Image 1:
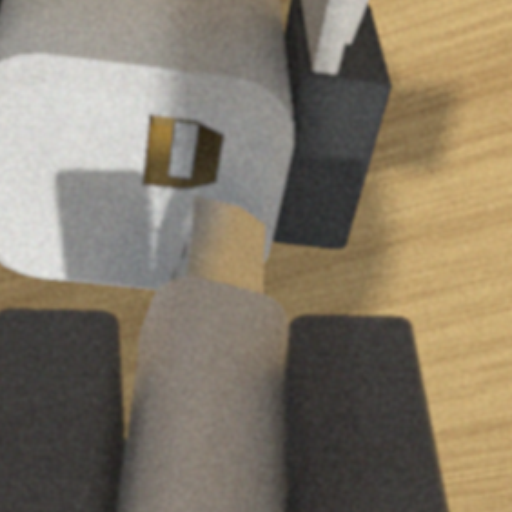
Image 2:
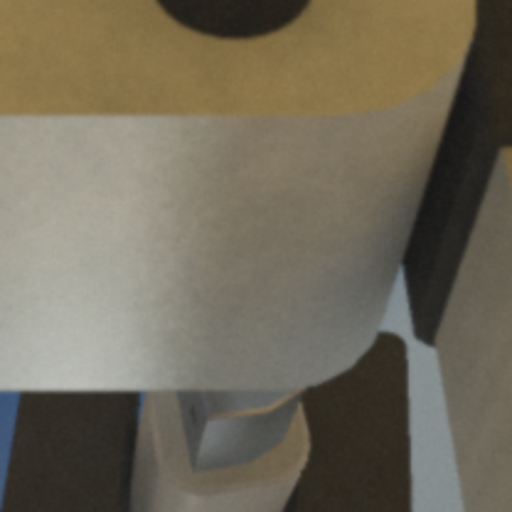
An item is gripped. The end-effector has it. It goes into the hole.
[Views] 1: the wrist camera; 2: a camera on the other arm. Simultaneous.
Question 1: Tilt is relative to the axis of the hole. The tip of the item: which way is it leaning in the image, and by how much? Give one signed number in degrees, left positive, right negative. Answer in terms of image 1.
-3.0°

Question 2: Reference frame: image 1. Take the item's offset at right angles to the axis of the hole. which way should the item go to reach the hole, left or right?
left

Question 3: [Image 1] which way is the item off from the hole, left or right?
right

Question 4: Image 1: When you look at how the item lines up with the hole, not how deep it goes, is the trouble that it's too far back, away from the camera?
Yes

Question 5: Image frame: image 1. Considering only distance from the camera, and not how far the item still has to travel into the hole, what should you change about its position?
Move it closer to the camera

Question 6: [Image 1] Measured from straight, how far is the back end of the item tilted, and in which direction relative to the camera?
4.0°, away from the camera

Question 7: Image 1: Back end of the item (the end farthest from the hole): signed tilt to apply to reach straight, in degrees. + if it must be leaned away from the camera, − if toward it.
-4.0°

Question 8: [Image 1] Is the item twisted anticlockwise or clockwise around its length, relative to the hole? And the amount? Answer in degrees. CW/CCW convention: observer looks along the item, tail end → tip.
9.5 degrees clockwise

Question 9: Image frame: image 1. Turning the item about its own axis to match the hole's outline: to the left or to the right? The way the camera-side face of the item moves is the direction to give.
left
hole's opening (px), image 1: (183, 155)
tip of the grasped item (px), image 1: (219, 233)
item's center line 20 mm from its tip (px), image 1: (208, 394)
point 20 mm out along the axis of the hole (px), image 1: (179, 280)
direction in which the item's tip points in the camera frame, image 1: [0.06, -0.77, 0.63]
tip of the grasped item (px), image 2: (246, 355)
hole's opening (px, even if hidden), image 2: (200, 281)
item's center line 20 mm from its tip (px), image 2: (217, 447)
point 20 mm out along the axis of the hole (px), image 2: (188, 412)
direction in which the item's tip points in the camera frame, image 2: [0.04, -0.61, -0.79]
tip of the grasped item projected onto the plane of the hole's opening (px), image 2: (259, 273)
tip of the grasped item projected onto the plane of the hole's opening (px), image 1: (218, 164)

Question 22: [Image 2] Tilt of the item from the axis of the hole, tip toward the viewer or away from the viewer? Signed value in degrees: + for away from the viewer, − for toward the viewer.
-3.9
